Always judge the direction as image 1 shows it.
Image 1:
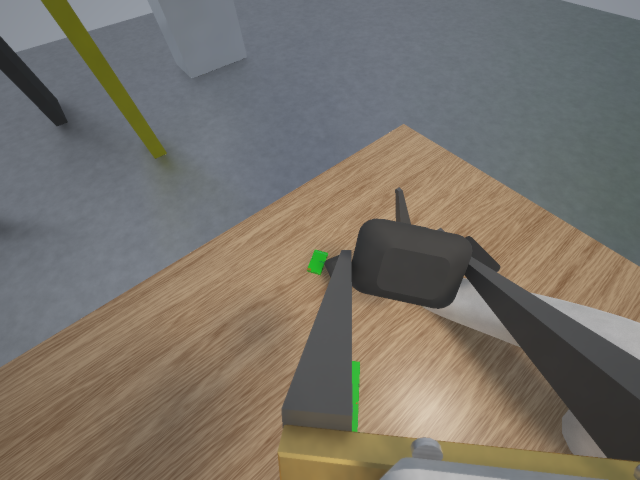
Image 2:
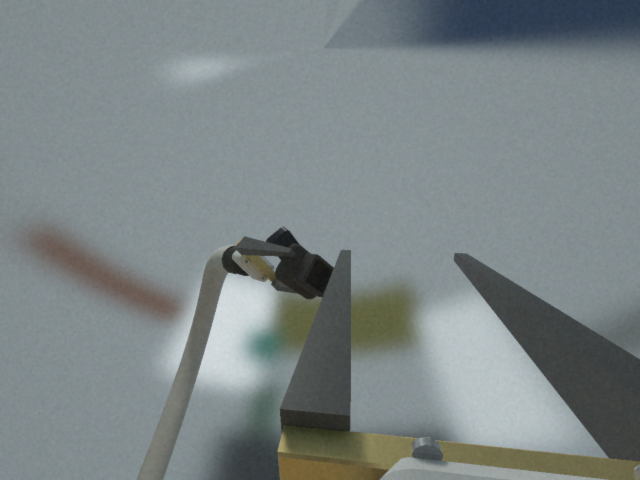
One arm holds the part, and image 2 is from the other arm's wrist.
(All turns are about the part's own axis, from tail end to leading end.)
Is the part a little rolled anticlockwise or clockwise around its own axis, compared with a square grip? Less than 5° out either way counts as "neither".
Clockwise

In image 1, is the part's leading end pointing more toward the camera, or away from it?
Away
